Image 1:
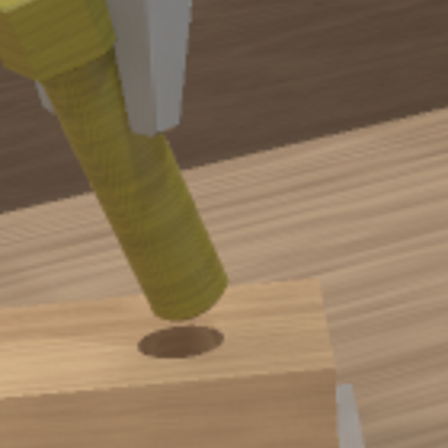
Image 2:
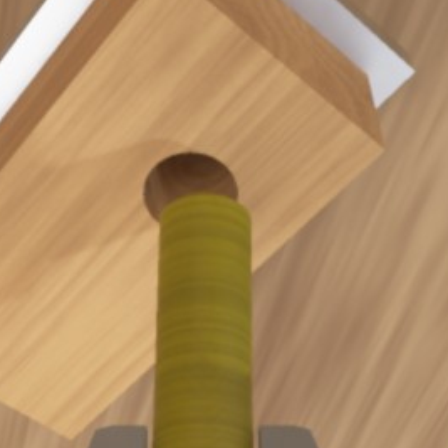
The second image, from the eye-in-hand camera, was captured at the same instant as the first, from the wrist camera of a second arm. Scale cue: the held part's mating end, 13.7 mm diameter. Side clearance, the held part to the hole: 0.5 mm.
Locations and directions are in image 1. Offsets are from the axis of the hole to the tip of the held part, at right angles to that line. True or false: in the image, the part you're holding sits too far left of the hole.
False

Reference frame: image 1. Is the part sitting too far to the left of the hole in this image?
No

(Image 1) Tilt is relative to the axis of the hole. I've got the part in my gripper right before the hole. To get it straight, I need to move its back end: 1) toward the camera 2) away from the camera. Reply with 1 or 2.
2

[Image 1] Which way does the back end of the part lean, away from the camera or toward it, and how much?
Toward the camera, 13 degrees.

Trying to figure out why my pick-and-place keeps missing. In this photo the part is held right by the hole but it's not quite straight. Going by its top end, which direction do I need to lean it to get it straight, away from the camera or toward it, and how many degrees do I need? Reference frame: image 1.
Away from the camera, 13°

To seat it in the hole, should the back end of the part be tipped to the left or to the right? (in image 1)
right

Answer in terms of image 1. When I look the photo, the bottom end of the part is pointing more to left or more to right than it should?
right

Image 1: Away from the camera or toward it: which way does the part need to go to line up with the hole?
away
